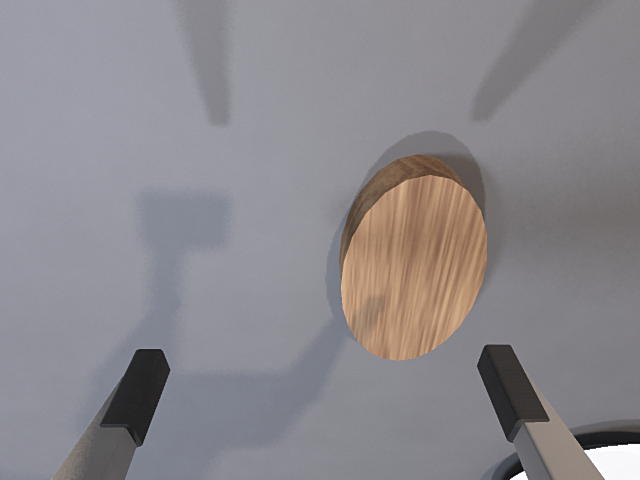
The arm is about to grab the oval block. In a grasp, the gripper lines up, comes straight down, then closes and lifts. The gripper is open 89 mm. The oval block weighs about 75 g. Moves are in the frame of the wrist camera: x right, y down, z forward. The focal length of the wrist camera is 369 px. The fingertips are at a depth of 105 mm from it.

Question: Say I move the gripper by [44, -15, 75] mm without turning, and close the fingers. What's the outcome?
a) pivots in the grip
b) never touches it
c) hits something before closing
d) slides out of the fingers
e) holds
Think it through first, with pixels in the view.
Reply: Open fingertips: [321, 279] and [503, 277]
Their height above the table: 16 mm
Way in: clear.
The fingers overlap it by 5 mm from their tips.
Width at the pads: 66 mm
Once gripped, the pads press on it head-on.
Weight: about 75 g
Center of mass: [406, 271], 2 mm horizontally from the middle of where it's gripped
The pads can hold that.
Answer: e
